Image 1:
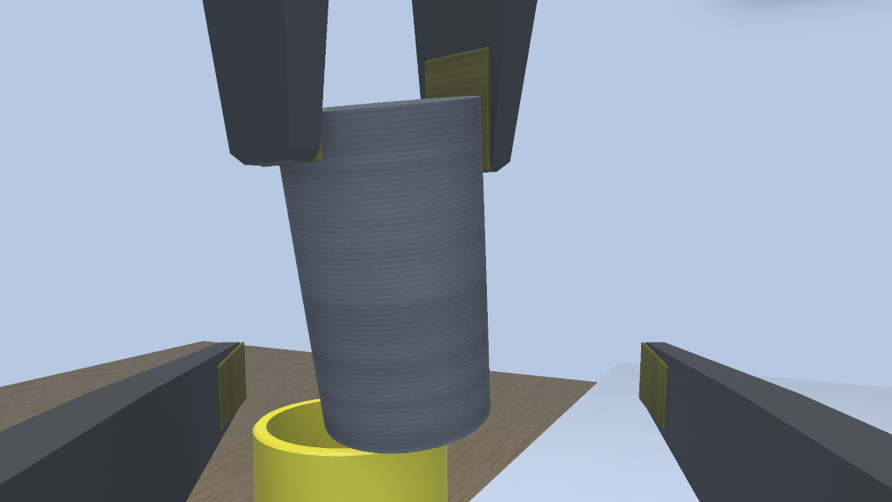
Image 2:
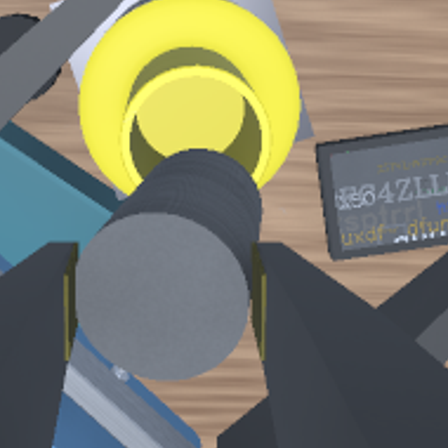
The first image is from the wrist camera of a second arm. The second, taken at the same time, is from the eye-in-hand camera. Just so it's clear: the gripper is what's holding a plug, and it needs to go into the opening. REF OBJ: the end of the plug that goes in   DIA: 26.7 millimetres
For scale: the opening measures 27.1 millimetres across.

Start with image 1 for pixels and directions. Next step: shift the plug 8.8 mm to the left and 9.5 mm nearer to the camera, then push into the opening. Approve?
No. That move goes the wrong way. Swing the plug's tail end 5° to the right and 10° further from the camera, pivoting on its tip. Shift the plug 8.8 mm to the left and 9.5 mm further from the camera. Then guide it straight in.
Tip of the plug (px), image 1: [407, 410]
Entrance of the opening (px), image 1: [351, 420]
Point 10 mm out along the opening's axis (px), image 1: [351, 359]
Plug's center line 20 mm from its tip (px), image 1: [394, 283]
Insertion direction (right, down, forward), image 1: [0.00, 1.00, 0.06]
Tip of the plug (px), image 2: [200, 208]
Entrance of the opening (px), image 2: [195, 141]
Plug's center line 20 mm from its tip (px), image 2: [184, 242]
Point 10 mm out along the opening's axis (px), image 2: [197, 151]
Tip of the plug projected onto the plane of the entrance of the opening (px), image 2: [200, 203]
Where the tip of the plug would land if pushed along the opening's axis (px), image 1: [408, 437]
